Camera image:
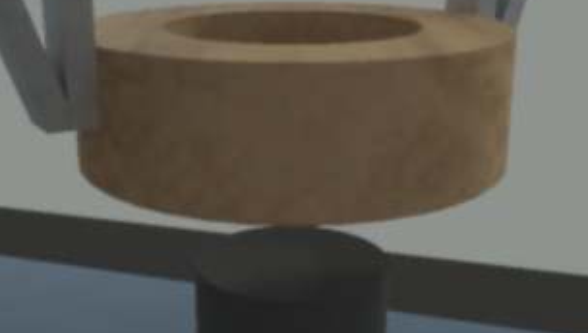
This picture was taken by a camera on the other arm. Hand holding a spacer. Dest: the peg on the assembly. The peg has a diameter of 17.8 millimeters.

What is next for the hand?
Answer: It's lined up and straight, so slide it straight on.
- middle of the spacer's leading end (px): (292, 155)
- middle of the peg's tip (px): (291, 259)
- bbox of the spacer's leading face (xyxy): [79, 109, 505, 227]
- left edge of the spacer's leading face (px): (84, 154)
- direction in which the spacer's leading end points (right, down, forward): [0.00, 0.95, 0.30]
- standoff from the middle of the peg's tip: 9.8 mm
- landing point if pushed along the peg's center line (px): (291, 259)
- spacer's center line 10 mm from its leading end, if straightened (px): (292, 41)
